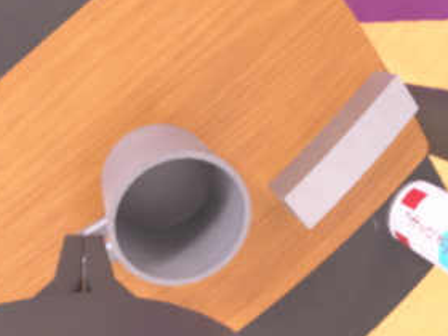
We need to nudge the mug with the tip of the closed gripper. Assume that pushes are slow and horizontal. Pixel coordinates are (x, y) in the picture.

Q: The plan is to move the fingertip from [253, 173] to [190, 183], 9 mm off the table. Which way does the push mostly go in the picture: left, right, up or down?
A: left

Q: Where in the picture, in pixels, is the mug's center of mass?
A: [158, 200]

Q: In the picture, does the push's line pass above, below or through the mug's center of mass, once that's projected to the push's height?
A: Through it

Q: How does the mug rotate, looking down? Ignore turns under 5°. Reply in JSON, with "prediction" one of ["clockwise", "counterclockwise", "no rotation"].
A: {"prediction": "no rotation"}
